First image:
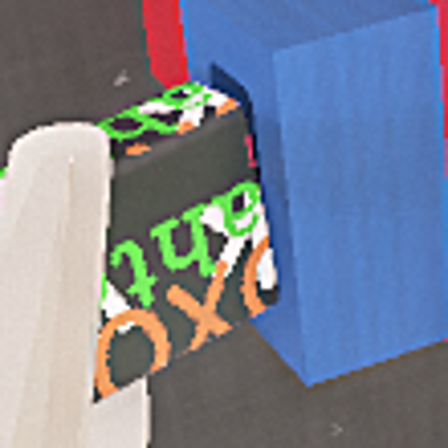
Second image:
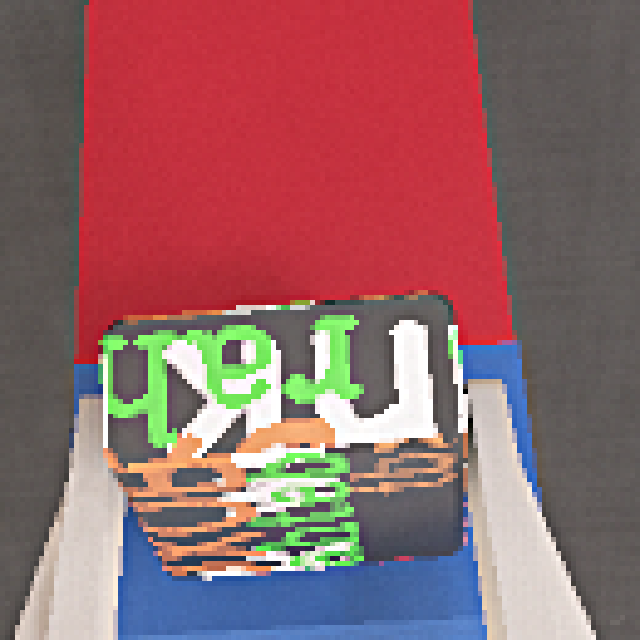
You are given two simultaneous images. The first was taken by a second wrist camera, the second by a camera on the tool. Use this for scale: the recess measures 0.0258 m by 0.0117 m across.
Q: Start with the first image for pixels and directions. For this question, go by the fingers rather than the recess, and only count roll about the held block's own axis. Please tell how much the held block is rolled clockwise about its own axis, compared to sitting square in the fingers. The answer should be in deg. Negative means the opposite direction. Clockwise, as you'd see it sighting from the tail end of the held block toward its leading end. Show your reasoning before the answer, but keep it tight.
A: Across its leading end, its midline runs from (216, 92) to (253, 286)
Square in the fingers, that would run from (217, 93) to (251, 284)
So it's rolled about 2° counterclockwise
So: -2
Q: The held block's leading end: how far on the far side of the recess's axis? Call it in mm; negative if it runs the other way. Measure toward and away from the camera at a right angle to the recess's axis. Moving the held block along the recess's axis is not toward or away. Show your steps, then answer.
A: The first image: leading end at (235, 192), recess at (241, 181)
The second image: leading end at (310, 502), recess at (303, 483)
Let g be the gap along the axis, d the offset away from the first image's camera, and s the offset downward in the first image
s ≈ 1.0 mm
In the first image it looks 1.0 mm out along the axis: 0.95 g + 0.32 d = 1.0
In the second image it looks -1.6 mm out along the axis: 0.47 g + 0.76 d - 0.44 s = -1.6
Solving: g = 2.0 mm, d = -2.8 mm
So: -2.8
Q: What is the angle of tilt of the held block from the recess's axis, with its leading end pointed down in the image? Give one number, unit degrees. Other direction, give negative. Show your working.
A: Leading end at (235, 192)
10 mm back along its center line: (160, 230)
If it were straight, that would be at (150, 217)
The difference has a component of 15.0 px down in the image
At about 9.4 px/mm, that's 15.0 / 9.4 = 1.6 mm
Its tail end leans asin(1.6 / 10) = 9° that way, so its leading end points up in the image
So: -9
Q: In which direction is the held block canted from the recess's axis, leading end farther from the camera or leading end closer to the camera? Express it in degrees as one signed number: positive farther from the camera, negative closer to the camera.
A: +9
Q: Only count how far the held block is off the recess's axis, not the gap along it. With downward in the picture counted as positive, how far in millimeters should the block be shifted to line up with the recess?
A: -1.0 mm
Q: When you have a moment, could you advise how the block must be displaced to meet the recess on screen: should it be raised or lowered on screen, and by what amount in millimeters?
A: Raised, 1.0 mm
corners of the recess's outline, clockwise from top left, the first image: (207, 57), (251, 92), (275, 304), (233, 260)
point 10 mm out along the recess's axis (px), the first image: (157, 206)
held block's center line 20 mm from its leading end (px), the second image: (293, 432)
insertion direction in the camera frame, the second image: [0.00, 0.68, 0.74]
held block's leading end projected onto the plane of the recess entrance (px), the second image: (311, 513)
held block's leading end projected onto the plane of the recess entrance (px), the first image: (251, 187)
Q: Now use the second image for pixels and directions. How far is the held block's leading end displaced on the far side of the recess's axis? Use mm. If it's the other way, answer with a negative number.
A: -2.8
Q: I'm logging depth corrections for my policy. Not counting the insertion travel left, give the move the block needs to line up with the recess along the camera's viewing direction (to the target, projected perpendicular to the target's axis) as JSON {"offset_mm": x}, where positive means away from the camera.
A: {"offset_mm": 2.8}
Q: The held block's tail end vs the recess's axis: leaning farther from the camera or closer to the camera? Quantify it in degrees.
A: 13° closer
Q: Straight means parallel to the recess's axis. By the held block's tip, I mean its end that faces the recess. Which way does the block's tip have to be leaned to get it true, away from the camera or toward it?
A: Toward
